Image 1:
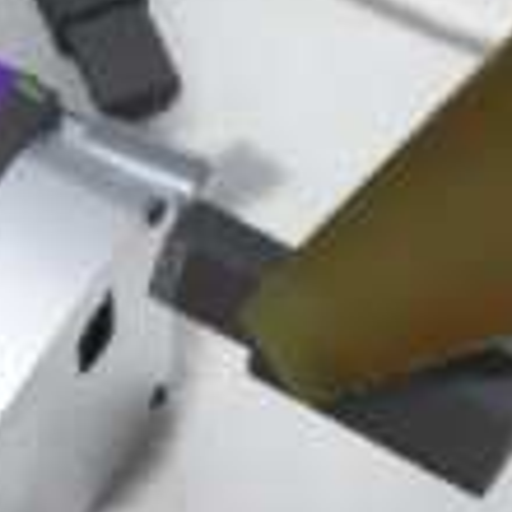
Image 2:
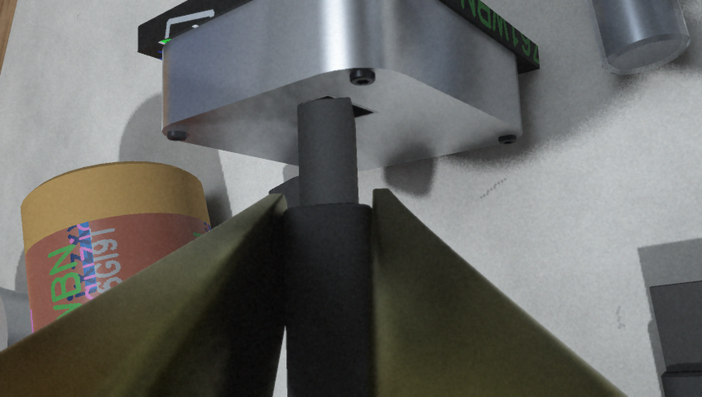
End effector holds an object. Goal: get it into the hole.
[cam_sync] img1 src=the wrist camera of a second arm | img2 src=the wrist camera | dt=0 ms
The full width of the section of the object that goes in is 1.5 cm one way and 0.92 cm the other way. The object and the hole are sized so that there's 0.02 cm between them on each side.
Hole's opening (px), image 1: (95, 336)
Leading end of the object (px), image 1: (169, 252)
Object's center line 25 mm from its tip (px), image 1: (323, 334)
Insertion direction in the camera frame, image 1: [-0.86, -0.48, 0.18]
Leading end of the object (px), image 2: (327, 111)
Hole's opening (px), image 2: (334, 109)
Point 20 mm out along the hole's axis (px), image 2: (337, 204)
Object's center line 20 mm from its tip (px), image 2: (331, 224)
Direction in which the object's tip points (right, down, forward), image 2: [-0.04, -0.99, 0.16]
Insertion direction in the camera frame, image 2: [-0.04, -0.99, 0.16]
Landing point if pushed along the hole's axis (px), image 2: (326, 78)
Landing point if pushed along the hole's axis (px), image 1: (131, 232)
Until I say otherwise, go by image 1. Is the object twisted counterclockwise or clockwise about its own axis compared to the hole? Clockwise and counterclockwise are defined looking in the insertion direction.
Clockwise
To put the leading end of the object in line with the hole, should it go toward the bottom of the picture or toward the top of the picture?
Down
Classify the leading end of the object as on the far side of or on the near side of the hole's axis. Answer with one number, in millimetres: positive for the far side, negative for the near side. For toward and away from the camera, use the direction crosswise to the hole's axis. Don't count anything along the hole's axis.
-9
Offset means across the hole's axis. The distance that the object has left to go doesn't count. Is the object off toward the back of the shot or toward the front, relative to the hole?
Toward the front
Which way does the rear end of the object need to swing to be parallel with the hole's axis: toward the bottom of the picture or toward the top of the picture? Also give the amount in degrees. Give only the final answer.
0°
